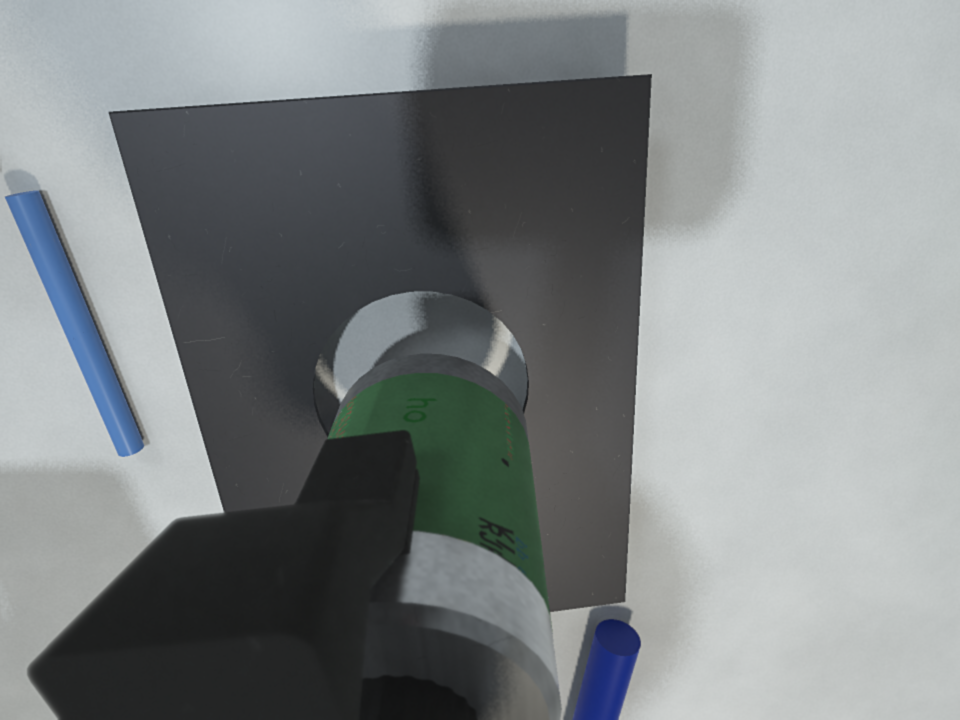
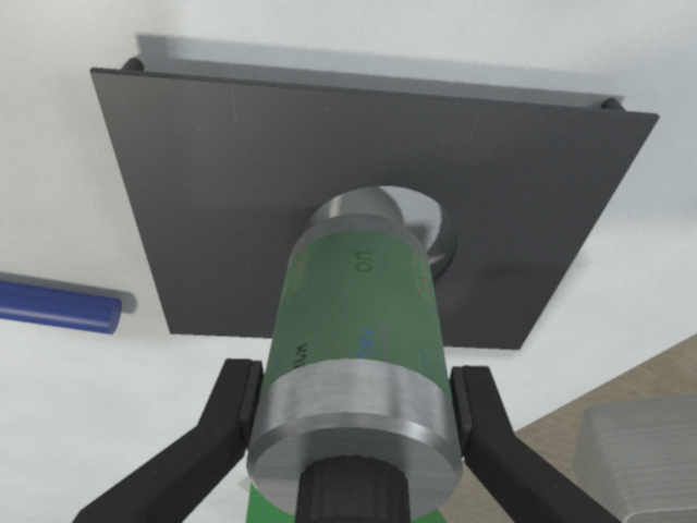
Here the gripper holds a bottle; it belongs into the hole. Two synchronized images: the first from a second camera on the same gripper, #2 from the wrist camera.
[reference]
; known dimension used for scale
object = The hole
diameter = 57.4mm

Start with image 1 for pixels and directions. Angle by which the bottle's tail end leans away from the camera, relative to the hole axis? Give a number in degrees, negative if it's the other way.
3

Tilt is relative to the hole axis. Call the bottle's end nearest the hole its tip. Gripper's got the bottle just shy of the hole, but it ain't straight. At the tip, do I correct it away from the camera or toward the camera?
Away

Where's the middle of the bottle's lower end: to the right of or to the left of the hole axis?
Right

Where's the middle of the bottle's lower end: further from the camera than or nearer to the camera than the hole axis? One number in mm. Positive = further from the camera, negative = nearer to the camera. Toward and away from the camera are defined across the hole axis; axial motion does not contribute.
7.3
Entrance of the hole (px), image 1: [423, 393]
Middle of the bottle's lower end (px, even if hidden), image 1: [432, 434]
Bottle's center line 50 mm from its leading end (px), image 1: [414, 587]
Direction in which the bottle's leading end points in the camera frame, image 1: [0.00, -0.46, 0.89]
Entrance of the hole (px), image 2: [378, 250]
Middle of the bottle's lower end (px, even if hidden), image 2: [358, 269]
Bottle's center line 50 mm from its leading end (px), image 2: [356, 385]
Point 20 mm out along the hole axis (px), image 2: [381, 291]
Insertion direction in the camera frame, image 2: [-0.01, -0.71, 0.71]
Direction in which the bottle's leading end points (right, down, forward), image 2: [0.03, -0.62, 0.79]
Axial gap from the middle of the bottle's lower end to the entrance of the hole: 8.9 mm
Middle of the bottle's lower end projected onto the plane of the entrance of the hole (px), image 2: [358, 251]
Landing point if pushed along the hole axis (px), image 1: [430, 417]
